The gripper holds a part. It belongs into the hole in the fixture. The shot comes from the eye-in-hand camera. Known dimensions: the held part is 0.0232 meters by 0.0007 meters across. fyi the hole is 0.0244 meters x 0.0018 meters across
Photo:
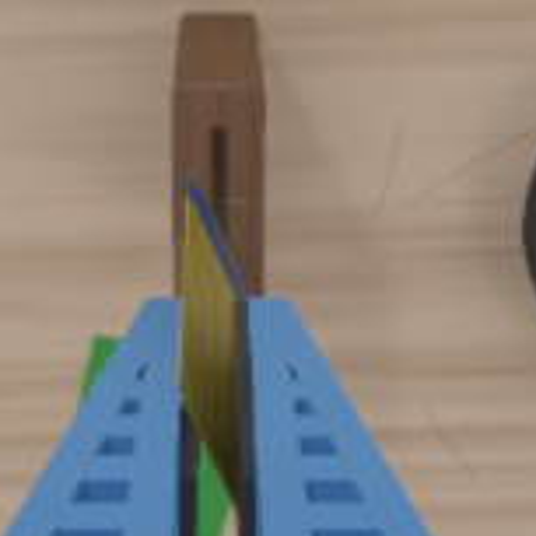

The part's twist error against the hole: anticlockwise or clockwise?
The twist error is anticlockwise.
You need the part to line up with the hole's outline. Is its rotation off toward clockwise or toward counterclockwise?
It's off toward counterclockwise.
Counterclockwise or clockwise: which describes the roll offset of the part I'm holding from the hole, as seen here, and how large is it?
Counterclockwise, 22°.
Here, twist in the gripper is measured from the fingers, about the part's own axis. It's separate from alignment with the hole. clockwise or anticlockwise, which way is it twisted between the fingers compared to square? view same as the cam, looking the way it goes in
anticlockwise
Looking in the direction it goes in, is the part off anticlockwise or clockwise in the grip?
anticlockwise
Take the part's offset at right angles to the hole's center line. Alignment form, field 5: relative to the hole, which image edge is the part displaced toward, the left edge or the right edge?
Right edge
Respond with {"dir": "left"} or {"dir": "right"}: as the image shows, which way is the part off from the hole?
{"dir": "right"}
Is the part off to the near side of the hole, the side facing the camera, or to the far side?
far
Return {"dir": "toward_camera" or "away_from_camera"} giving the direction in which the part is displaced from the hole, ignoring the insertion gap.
{"dir": "away_from_camera"}
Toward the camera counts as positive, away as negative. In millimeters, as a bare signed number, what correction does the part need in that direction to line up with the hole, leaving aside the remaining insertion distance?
3
